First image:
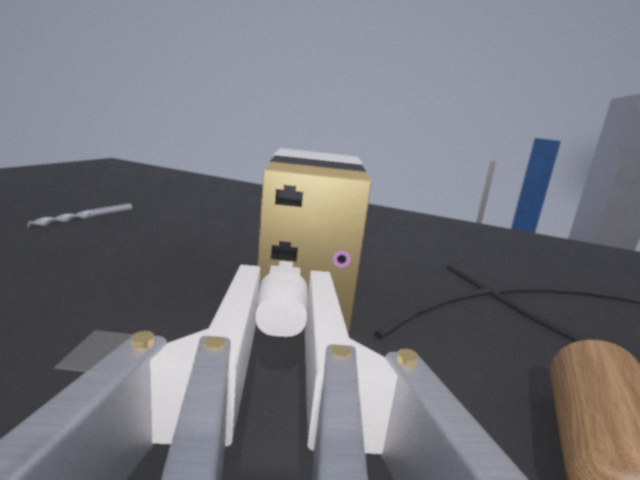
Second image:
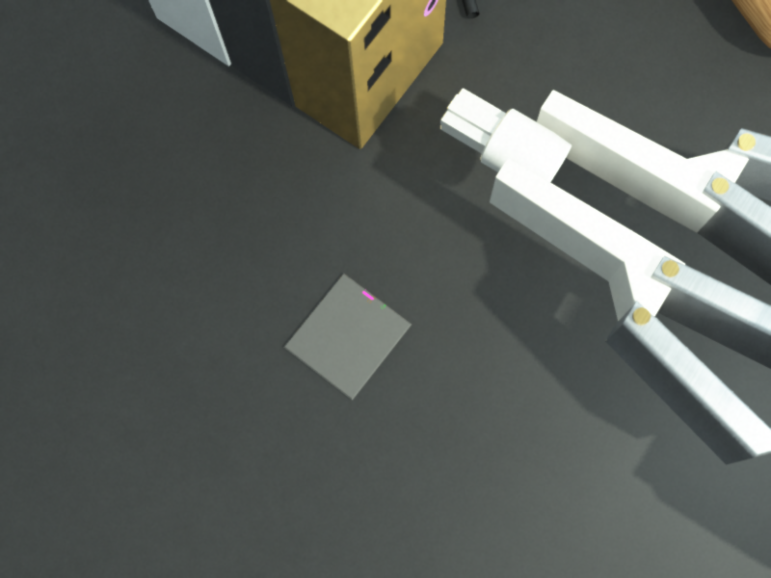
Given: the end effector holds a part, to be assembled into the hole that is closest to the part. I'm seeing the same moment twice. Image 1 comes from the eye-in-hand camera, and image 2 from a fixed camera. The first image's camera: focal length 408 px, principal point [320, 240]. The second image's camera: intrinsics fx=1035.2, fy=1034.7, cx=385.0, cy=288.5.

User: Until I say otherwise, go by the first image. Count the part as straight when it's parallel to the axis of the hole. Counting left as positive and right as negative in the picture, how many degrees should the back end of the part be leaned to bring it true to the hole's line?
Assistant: 3°
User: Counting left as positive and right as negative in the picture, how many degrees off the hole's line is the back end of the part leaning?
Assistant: -3°
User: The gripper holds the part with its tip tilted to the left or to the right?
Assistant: The tip is tilted to the left.
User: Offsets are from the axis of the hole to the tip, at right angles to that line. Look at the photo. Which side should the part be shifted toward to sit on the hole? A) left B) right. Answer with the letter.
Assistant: A
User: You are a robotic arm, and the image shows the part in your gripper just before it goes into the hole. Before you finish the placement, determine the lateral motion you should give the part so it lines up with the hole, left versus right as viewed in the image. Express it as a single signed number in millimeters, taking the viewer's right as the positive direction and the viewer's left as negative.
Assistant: -2.3 mm
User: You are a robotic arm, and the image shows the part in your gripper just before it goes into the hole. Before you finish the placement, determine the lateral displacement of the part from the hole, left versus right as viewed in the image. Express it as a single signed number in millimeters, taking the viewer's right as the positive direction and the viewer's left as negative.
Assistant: +2.3 mm
